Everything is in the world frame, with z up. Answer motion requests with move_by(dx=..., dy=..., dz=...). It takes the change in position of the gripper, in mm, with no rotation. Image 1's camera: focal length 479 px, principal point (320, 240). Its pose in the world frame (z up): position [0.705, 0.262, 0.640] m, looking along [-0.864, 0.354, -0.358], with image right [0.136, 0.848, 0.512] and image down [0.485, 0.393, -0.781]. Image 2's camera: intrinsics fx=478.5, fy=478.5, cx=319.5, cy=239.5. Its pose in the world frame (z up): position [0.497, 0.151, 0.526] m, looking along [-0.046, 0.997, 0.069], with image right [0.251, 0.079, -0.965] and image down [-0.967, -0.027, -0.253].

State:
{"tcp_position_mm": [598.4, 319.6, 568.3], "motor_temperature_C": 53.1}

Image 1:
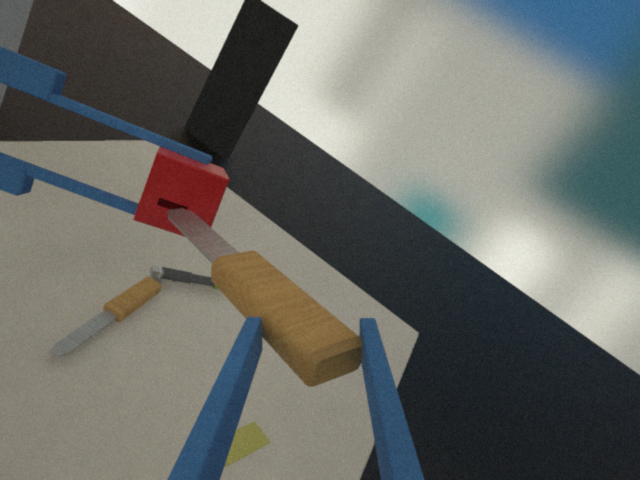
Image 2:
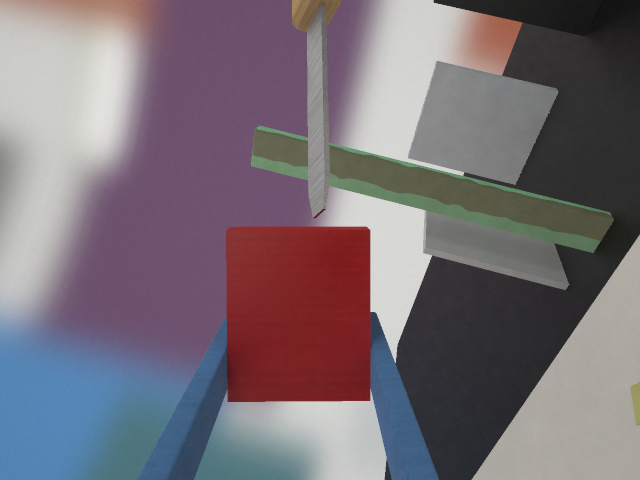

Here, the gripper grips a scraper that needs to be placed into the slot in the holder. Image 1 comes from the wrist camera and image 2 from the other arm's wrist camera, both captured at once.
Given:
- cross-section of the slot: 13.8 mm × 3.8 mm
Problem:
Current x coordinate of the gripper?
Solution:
598.4 mm
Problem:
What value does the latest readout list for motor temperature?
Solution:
53.1 C
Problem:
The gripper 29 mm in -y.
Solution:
move_by(dx=0.0, dy=-29.0, dz=0.0)
